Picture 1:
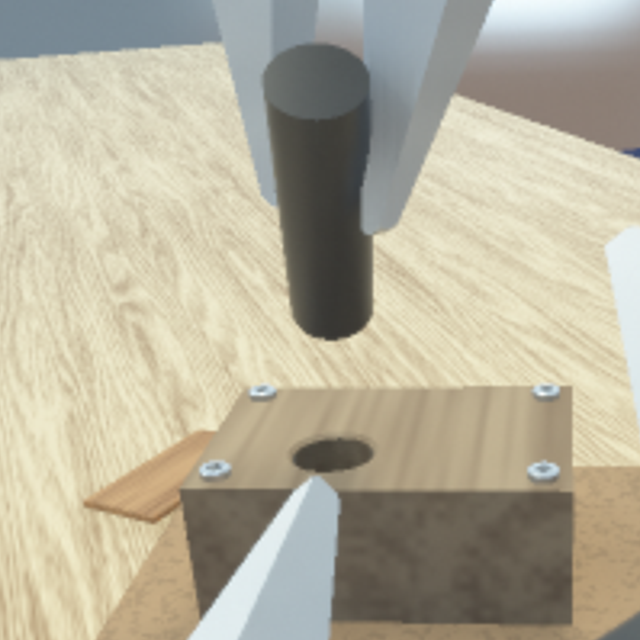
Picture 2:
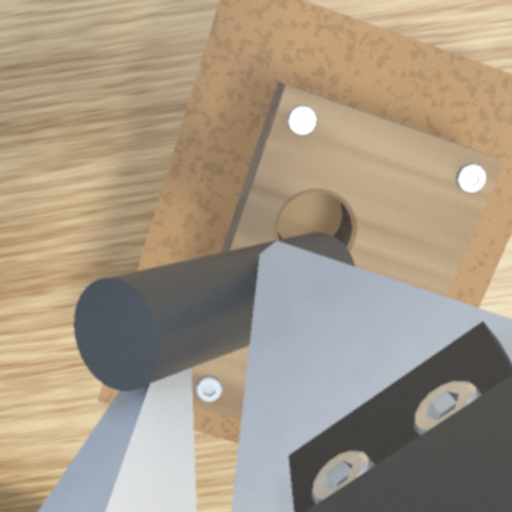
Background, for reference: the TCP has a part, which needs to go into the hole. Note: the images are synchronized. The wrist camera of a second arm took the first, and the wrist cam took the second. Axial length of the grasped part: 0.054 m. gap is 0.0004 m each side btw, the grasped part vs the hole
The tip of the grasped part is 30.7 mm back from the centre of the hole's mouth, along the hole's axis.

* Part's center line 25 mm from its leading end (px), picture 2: (240, 297)
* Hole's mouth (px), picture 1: (332, 451)
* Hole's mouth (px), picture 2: (315, 230)
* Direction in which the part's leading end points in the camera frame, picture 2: [0.58, -0.21, 0.78]
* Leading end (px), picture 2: (318, 274)
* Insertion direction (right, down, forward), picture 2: [0.01, -0.31, 0.95]
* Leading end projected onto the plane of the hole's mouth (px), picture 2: (304, 240)
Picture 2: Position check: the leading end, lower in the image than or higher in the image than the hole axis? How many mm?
2 mm lower
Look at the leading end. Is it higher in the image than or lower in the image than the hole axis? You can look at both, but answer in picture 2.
Lower
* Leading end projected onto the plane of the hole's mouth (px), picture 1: (345, 454)
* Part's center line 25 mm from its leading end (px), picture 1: (325, 216)
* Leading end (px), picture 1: (332, 306)
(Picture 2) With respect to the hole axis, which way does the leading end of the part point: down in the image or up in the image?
Down
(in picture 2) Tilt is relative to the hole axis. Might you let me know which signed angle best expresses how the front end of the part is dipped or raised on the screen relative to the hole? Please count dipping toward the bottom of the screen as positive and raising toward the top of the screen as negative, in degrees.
+3°
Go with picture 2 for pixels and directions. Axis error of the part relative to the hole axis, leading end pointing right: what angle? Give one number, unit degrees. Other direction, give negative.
35
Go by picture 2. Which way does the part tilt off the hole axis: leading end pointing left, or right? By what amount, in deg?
35 degrees right
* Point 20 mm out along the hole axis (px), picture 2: (324, 249)
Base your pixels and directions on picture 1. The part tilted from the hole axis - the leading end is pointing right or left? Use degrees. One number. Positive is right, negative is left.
0
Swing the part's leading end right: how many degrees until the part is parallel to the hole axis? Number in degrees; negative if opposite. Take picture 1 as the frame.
0
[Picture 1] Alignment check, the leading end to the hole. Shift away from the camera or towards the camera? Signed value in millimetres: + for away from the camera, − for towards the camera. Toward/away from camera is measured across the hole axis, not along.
2
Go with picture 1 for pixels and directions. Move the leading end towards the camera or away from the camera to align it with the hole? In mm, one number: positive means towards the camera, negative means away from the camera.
-2
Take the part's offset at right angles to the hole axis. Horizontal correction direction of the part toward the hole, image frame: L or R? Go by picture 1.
L
